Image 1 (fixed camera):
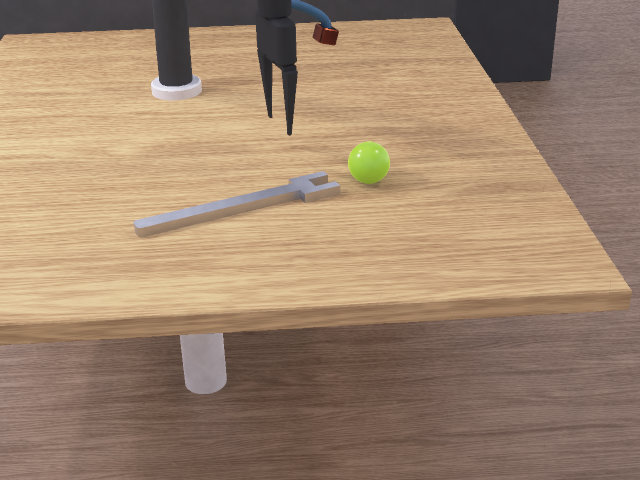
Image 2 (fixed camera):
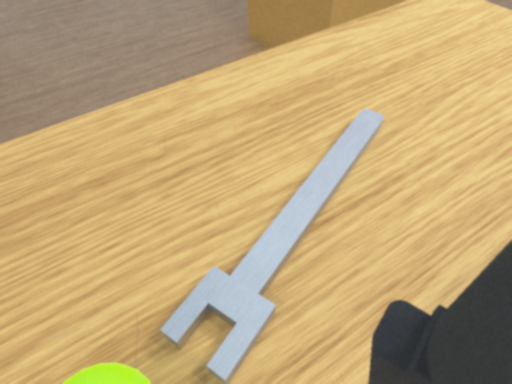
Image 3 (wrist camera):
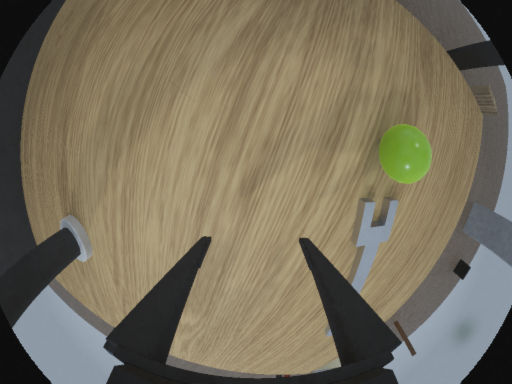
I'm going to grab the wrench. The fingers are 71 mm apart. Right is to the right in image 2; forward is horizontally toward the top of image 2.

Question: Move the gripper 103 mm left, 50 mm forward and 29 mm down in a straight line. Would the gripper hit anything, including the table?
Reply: No
